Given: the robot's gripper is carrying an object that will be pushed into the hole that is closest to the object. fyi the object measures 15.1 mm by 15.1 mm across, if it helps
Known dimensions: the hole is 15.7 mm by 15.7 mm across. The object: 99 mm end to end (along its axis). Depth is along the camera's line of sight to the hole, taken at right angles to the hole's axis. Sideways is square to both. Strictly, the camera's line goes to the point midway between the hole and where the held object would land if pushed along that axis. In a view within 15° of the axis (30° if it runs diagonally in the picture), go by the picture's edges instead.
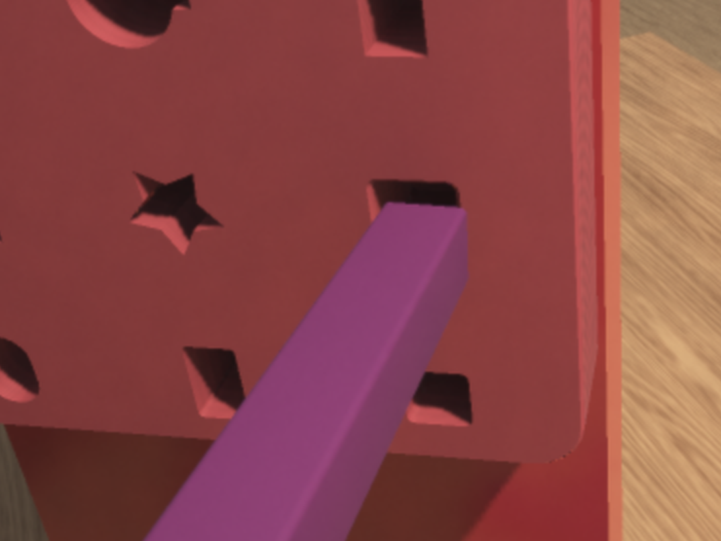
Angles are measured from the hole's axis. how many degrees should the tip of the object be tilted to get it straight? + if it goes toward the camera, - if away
+6°

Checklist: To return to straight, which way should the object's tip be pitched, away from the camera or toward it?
The tip should be pitched 6° toward the camera.

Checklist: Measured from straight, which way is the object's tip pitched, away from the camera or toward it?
The tip is pitched 6° away from the camera.

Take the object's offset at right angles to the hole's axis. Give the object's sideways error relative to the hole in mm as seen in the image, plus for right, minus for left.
+3.4 mm

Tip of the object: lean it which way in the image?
Left

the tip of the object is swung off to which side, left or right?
right

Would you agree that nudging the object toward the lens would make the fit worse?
Yes

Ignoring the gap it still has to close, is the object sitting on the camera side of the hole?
Yes
